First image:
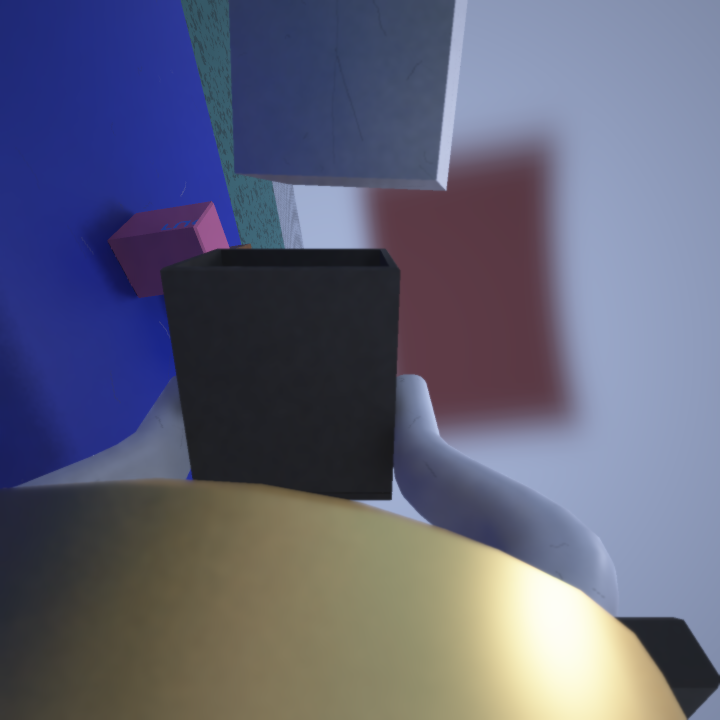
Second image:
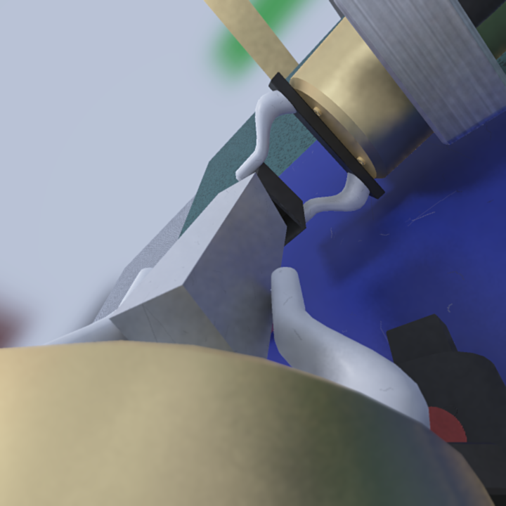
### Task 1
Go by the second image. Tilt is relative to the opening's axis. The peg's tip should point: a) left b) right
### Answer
a
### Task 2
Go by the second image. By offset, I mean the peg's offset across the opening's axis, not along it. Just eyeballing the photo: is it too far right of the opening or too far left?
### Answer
It's too far left.
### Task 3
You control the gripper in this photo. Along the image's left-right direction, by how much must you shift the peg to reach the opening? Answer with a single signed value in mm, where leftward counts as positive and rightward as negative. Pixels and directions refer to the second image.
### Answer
-5.9 mm
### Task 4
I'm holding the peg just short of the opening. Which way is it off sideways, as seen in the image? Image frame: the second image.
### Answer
Left.
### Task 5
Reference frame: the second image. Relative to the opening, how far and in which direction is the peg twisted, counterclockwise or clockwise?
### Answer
It's twisted 15° clockwise.
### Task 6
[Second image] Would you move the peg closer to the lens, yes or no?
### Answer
No
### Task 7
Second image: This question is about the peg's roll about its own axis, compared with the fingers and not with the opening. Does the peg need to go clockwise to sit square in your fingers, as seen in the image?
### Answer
Yes
